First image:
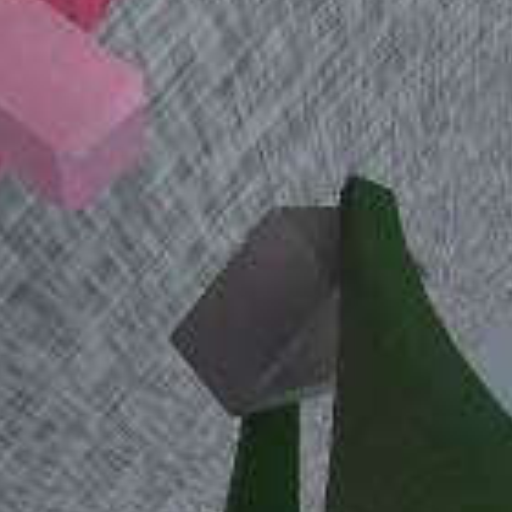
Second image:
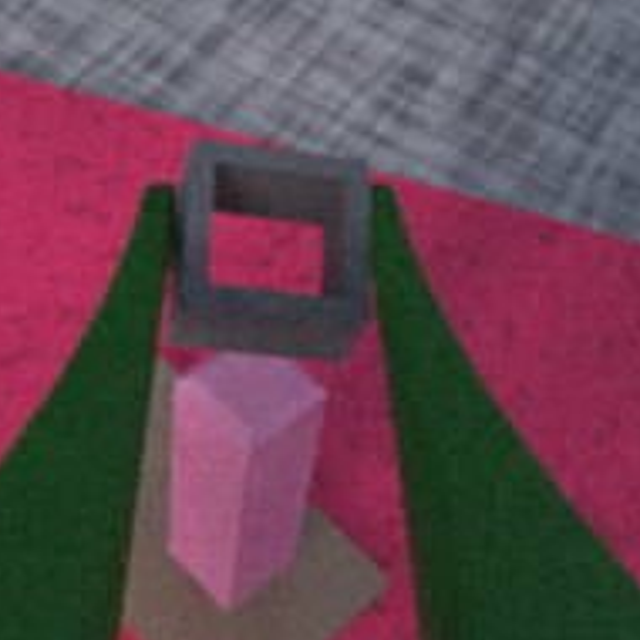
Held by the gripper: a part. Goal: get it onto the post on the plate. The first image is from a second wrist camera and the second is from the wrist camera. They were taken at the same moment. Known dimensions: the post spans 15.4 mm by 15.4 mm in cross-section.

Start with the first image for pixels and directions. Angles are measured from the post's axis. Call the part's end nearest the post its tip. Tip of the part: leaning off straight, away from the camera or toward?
Away
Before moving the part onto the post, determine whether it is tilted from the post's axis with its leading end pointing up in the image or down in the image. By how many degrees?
Up, 11 degrees
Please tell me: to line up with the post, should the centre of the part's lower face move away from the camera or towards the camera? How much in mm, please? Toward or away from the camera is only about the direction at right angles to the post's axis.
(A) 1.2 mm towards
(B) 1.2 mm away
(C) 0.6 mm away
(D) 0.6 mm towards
B
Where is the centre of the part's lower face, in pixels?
(269,270)
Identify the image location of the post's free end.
(114,154)
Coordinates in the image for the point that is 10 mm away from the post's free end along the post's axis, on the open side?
(171,198)
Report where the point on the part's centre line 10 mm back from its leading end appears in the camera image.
(319,329)
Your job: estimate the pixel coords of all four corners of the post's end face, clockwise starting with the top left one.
(80,158), (142,101), (145,150), (86,205)
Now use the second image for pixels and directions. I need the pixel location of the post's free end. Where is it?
(252,380)
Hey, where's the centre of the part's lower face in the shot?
(258,274)
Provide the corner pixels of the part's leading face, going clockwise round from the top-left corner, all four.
(175,186), (344,208), (343,365), (164,345)
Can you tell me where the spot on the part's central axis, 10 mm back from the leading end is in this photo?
(274,238)
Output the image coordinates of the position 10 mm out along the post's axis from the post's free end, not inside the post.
(256,340)
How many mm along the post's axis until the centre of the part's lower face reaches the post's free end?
26.3 mm
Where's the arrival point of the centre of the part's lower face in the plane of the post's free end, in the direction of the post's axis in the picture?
(245,385)
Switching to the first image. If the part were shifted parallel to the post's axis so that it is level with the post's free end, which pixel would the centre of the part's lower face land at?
(113,148)
